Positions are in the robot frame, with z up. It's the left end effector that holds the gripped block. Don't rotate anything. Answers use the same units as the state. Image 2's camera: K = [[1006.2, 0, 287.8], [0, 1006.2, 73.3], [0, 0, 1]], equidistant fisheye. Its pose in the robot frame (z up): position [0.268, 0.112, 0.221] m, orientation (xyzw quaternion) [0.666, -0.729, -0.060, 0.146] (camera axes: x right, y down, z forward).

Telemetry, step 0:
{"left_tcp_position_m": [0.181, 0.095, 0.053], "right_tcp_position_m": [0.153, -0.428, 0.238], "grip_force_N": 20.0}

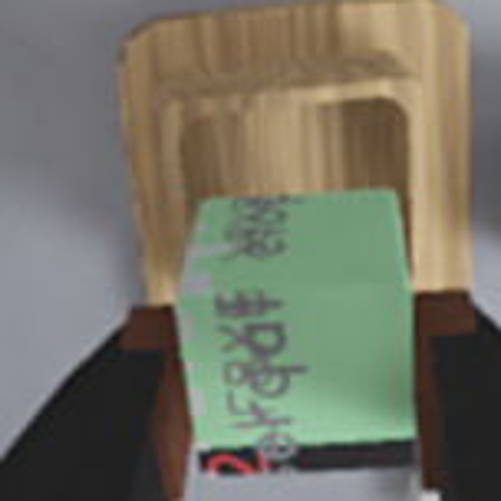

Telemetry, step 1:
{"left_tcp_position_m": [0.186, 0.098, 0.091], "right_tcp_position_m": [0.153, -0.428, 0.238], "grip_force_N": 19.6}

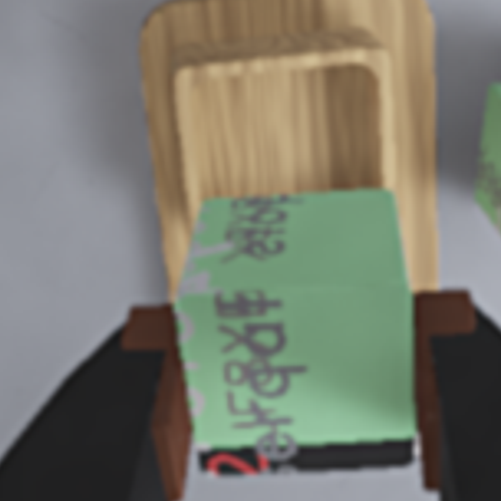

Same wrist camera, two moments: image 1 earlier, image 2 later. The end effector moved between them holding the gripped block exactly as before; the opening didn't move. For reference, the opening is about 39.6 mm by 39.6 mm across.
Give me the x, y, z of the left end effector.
[0.186, 0.098, 0.091]

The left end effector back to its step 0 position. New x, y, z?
[0.181, 0.095, 0.053]

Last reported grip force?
19.6 N

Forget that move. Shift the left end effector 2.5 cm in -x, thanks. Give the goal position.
[0.161, 0.098, 0.091]
